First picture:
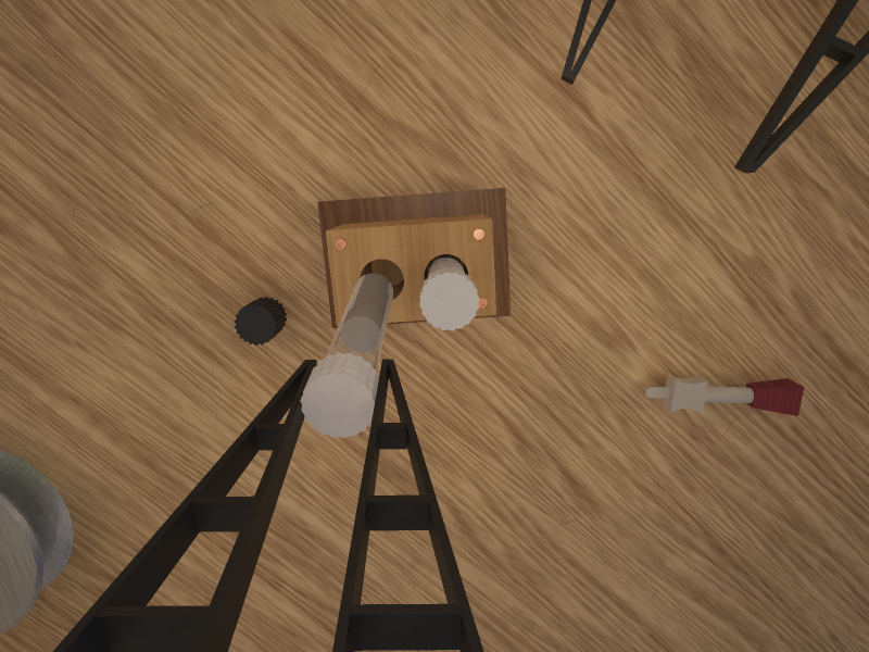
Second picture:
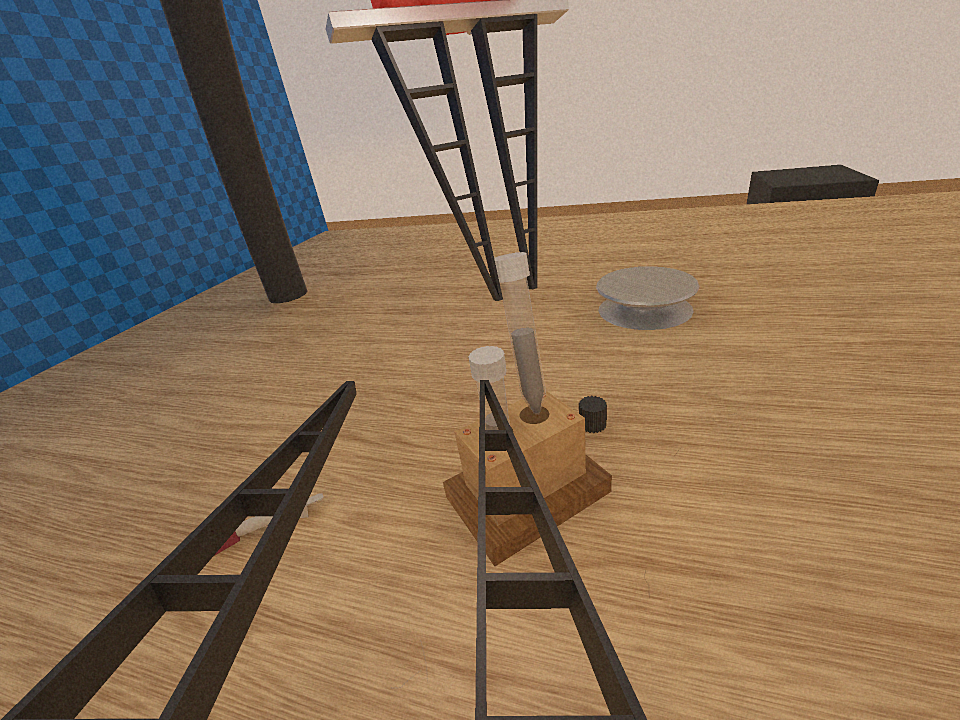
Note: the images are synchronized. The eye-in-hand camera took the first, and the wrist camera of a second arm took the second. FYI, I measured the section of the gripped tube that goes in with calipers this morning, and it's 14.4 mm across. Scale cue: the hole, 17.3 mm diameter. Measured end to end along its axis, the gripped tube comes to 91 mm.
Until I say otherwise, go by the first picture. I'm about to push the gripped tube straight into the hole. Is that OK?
Not yet. Swing the gripped tube's rear end 10.2° toward the top of the picture, pivoting on its leading end. Move the gripped tube 0.2 cm to the right. Then push it straight in.
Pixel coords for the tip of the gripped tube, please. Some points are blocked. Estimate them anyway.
(377, 280)
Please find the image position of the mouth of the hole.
(381, 280)
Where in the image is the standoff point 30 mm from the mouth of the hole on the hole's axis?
(373, 295)
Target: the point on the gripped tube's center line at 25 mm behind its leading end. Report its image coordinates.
(370, 304)
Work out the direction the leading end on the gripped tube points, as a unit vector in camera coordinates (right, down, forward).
[0.01, -0.41, 0.91]
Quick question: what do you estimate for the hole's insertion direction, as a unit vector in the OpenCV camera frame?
[0.00, -0.24, 0.97]
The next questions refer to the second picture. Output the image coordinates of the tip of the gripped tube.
(537, 412)
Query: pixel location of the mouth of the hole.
(534, 414)
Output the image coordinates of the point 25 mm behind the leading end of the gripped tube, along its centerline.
(529, 374)
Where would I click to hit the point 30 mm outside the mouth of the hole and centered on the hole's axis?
(530, 371)
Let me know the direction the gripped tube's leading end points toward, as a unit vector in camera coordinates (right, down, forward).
[0.20, 0.92, 0.35]
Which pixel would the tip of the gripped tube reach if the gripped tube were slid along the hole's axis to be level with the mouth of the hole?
(537, 413)
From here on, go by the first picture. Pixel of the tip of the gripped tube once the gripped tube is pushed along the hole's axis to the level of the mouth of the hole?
(377, 280)
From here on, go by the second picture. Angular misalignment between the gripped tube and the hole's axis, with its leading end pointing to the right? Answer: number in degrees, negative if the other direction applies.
4.6
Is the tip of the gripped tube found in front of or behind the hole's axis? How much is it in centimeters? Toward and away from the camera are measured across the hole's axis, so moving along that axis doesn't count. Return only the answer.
0.1 cm behind
